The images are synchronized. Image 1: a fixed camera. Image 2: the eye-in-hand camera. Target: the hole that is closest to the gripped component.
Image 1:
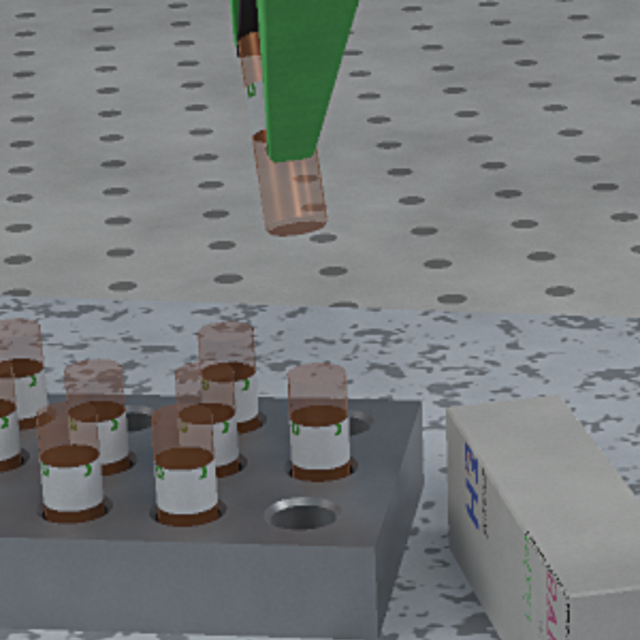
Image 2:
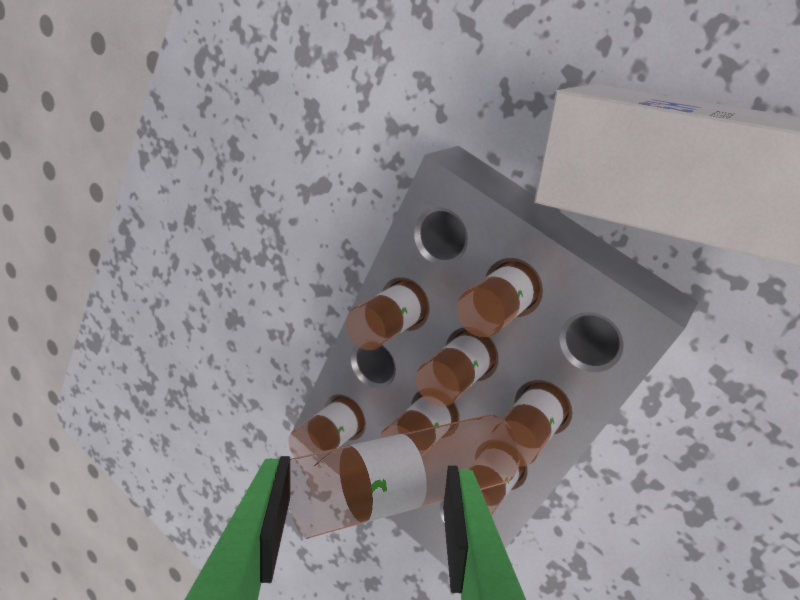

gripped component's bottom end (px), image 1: (297,228)
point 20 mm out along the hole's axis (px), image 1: (298,432)
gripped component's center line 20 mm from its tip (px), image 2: (414,469)
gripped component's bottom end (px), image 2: (500,447)
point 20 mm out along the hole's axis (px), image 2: (569,368)
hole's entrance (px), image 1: (302,513)
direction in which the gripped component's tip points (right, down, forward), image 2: [0.88, -0.10, 0.47]
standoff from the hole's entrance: 0.0679 m
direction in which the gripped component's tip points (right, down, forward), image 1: [0.14, 0.98, -0.12]
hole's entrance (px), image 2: (590,342)
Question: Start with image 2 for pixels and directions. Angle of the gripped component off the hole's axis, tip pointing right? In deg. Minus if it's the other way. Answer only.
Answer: 31.5
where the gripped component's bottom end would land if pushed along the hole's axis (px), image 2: (591,336)
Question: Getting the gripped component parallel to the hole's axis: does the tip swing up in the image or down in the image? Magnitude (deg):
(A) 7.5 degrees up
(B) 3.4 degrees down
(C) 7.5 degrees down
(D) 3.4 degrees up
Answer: D
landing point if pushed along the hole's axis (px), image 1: (310,511)
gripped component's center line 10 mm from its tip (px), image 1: (290,184)
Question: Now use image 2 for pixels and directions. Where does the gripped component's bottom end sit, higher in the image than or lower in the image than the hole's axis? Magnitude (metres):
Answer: 0.0019 m higher
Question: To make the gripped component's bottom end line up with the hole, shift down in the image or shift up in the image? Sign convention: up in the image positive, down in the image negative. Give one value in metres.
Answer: -0.0019
